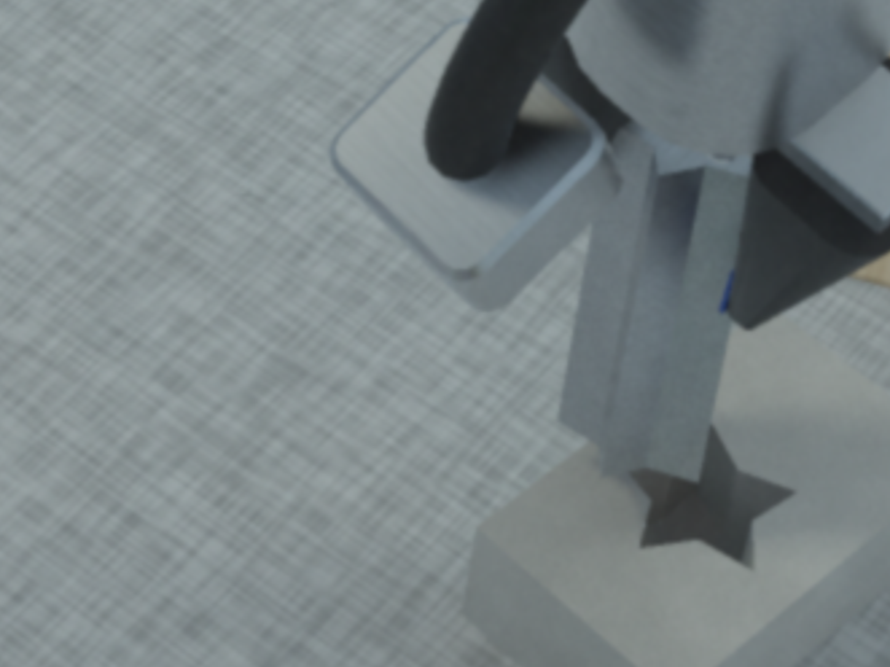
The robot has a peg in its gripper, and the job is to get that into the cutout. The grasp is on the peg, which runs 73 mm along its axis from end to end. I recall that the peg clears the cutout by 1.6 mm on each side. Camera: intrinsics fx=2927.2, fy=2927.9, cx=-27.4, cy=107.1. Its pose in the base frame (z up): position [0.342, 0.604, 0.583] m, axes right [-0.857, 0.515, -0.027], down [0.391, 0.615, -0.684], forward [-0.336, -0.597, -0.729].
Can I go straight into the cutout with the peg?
Not yet. Tilt the peg's top 16° towards the camera, pivoting on its leading end. Roll it 14° clockwise, as seen from its top. Shift the peg 16 mm right and 3 mm towards the camera. Then push it straight in.
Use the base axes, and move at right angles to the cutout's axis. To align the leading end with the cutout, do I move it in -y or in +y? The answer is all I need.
+y
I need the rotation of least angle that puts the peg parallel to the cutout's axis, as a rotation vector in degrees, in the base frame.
[-12, 11, 0]
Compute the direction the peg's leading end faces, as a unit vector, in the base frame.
[0.20, 0.20, -0.96]
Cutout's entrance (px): [703, 497]
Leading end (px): [637, 439]
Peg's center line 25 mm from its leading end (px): [657, 341]
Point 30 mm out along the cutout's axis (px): [726, 409]
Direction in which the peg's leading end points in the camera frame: [-0.04, 0.86, 0.51]
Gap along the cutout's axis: 10 mm
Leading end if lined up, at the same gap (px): [710, 468]
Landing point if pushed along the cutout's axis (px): [631, 468]
